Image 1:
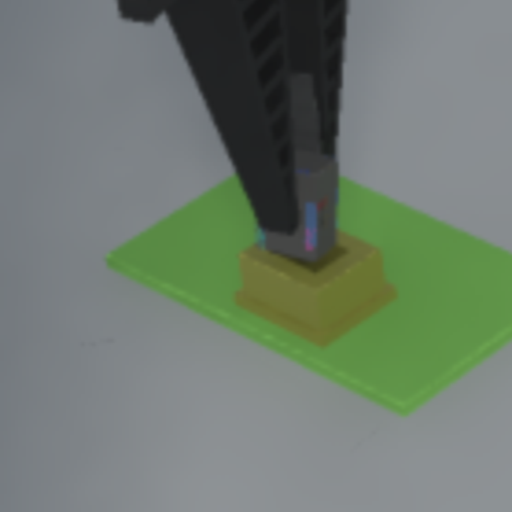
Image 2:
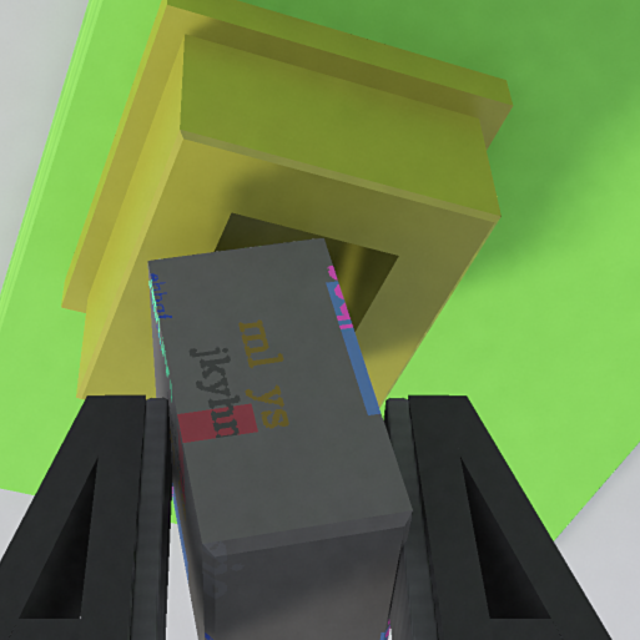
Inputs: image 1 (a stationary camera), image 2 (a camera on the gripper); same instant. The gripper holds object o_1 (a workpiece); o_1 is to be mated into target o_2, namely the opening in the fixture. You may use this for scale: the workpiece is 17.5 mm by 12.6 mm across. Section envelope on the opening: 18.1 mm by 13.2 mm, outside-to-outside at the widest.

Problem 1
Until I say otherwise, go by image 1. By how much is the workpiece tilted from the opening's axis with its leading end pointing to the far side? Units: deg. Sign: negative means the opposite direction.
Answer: -7

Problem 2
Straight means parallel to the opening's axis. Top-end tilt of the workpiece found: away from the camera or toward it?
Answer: The top end is tilted 7° away from the camera.

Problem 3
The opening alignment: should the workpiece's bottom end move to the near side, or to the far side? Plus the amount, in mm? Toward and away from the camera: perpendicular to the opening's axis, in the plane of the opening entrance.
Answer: far side, 1.7 mm

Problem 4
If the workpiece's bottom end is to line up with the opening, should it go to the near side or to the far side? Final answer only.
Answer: far side

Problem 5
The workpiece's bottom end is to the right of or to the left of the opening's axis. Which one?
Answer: left

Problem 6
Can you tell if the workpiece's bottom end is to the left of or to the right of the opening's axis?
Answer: left

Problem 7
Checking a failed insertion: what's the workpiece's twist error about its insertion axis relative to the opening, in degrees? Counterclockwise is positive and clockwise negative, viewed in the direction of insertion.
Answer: 19°

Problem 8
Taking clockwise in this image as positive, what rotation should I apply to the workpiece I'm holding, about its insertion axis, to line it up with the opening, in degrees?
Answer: +19°

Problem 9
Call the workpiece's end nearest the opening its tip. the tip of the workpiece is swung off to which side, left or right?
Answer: left

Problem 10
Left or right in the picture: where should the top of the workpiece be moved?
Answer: Left
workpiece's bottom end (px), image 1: (296, 247)
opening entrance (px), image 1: (309, 250)
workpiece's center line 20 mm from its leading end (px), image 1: (297, 174)
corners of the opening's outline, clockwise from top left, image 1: (267, 250), (302, 227), (350, 250), (316, 273)
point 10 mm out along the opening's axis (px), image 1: (304, 217)
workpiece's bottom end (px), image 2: (234, 324)
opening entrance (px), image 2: (274, 316)
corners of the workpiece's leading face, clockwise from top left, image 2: (155, 259), (313, 239), (303, 380), (163, 400)
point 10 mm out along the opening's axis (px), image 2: (277, 415)
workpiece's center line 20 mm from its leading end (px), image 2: (290, 553)
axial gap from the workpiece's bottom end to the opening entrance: 2.7 mm
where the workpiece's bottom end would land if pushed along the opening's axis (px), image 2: (234, 299)
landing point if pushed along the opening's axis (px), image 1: (297, 255)

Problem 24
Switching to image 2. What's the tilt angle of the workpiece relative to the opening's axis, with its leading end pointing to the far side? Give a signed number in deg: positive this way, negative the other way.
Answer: -4

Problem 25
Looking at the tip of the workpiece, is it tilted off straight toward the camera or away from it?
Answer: Toward
